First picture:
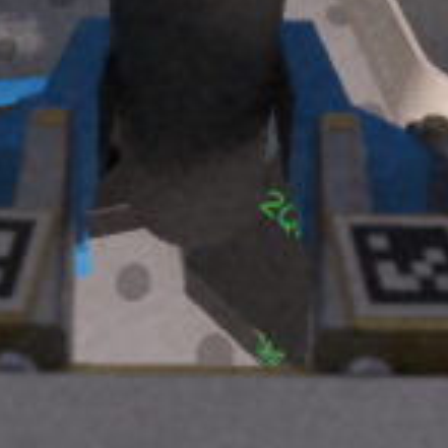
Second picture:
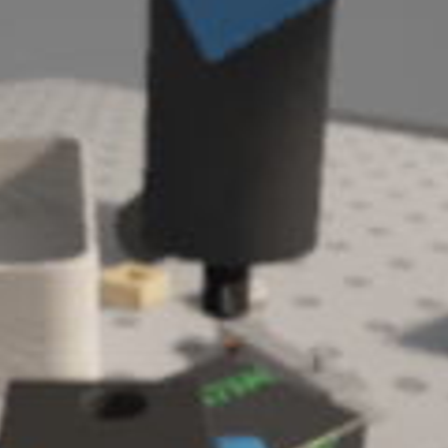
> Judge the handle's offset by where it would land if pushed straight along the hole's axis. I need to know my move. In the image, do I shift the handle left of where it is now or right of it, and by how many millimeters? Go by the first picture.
Left of it, 23 mm
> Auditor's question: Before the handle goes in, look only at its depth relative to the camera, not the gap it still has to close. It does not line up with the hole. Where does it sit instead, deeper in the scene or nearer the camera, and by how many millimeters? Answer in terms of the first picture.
Nearer the camera, 20 mm
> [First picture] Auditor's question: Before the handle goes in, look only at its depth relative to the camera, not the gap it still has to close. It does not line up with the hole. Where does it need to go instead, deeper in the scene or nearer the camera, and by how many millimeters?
Deeper in the scene, 20 mm
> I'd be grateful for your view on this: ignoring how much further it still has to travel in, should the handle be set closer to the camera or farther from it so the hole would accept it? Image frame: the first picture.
farther
